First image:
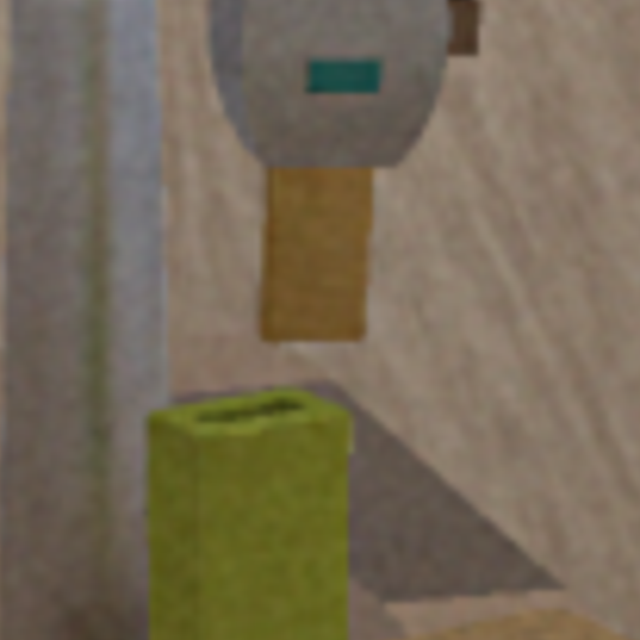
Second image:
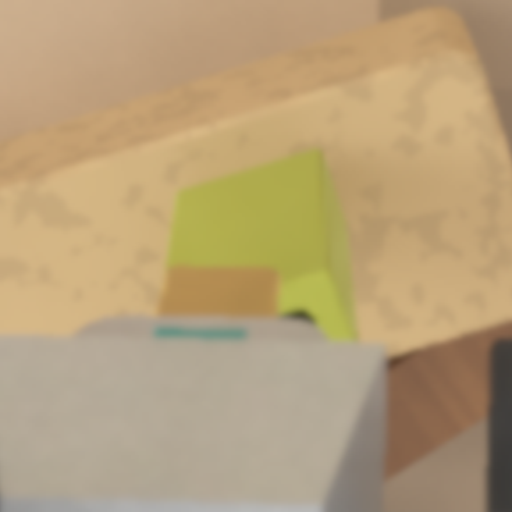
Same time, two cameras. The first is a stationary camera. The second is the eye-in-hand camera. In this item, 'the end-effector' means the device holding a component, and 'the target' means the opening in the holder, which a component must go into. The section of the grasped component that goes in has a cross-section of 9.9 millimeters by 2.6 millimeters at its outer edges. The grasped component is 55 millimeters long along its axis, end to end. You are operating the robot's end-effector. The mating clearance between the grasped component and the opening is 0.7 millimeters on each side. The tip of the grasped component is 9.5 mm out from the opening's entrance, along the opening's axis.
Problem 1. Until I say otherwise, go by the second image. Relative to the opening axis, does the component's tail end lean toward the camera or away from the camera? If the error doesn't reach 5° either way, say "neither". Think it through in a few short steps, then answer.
If it were straight, the component would be seen about 22° from end-on
It's seen about 22° from end-on
Its tail end leans 22 - 22 = 0°
Answer: neither
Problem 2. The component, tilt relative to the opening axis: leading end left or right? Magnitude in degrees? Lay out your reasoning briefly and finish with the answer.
Leading end at (223, 280)
30 mm back along its center line: (195, 441)
If it were straight, that would be at (212, 446)
The difference has a component of 17.2 px left
At about 14.32 px/mm, that's 17.2 / 14.32 = 1.2 mm
Its tail end leans asin(1.2 / 30) = 2° that way, so its leading end points right
Answer: right, 2°
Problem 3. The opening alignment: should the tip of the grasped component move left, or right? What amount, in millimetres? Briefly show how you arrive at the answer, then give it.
Leading end at (223, 280), opening at (258, 344)
Gap along the axis ≈ 9.5 mm
Pushed straight in, it lands at (225, 239)
Its miss has a component of 37.3 px left
Scale that way ≈ 10.98 px/mm
Offset = 37.3 / 10.98 = 3.4 mm
Answer: right, 3.4 mm
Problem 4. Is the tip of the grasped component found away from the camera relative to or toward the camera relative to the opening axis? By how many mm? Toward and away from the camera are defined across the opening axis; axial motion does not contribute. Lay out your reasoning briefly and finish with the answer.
The second image: leading end at (223, 280), opening at (258, 344)
The first image: leading end at (311, 338), opening at (249, 410)
Let g be the gap along the axis, d the offset away from the second image's camera, and s the offset to the right in the second image
s ≈ -3.4 mm
In the second image it looks -5.3 mm out along the axis: 0.41 g + 0.91 d + 0.02 s = -5.3
In the first image it looks 6.6 mm out along the axis: 0.96 g + 0.28 d - 0.06 s = 6.6
Solving: g = 9.6 mm, d = -10.1 mm
Answer: toward, 10.1 mm
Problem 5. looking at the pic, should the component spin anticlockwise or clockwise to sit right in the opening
anticlockwise
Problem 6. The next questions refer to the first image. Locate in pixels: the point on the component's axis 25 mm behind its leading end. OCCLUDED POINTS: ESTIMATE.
(325, 69)
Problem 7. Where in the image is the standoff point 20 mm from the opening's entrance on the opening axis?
(250, 202)
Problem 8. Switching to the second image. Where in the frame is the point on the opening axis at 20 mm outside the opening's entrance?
(257, 448)
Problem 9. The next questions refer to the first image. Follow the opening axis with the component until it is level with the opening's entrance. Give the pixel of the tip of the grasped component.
(309, 438)
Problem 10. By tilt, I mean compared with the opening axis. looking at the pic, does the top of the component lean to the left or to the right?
right
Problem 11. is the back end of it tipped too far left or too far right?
right
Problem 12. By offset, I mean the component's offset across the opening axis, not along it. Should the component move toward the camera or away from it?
away
